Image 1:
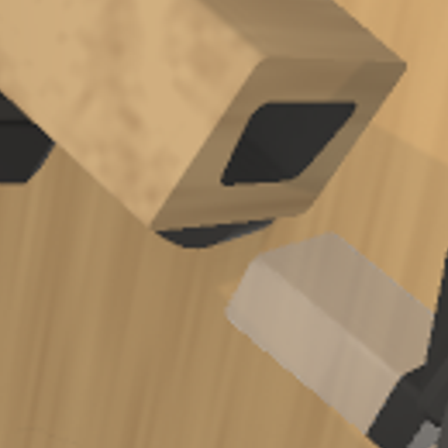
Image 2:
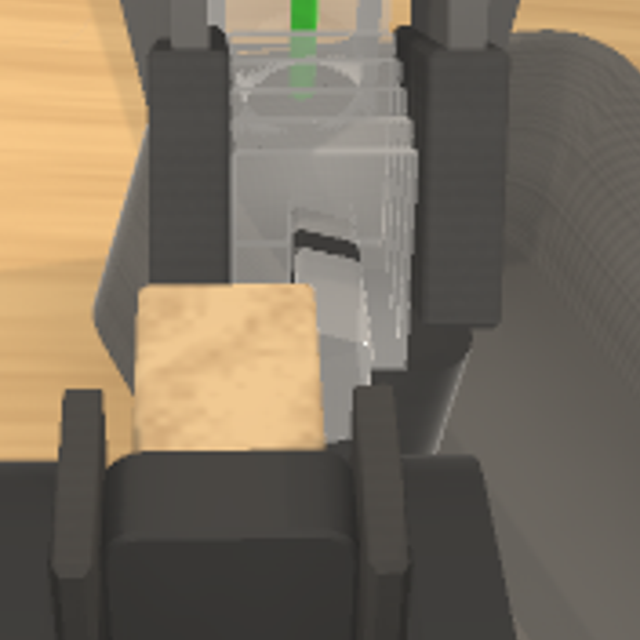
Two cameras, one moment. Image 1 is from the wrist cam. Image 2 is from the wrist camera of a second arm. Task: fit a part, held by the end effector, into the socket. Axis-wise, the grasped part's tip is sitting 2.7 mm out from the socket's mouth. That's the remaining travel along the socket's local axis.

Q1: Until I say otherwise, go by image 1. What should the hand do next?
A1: Swing the part's back end 3° down in the image and 4° towards the camera, pivoting on its tip. Move the part 5.7 mm up in the image and 5.5 mm towards the camera. Then push it straight in.
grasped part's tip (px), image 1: (274, 274)
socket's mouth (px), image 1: (285, 142)
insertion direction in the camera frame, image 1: [-0.73, -0.63, 0.25]
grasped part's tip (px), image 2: (335, 390)
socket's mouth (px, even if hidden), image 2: (227, 384)
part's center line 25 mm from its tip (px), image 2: (314, 203)
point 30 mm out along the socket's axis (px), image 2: (224, 132)
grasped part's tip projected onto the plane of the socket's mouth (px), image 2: (337, 416)
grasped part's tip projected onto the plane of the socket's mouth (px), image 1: (242, 243)
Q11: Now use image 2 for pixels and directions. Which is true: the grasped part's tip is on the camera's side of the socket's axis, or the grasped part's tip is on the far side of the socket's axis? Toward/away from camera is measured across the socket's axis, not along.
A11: far side
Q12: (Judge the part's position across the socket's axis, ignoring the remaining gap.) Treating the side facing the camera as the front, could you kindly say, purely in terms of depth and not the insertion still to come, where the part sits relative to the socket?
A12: Behind it
